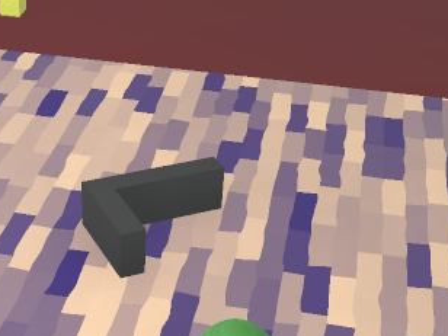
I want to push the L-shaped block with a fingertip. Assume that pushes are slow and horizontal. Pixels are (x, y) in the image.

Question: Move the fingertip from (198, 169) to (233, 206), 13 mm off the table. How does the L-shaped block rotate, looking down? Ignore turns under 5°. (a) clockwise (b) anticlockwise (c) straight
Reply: a
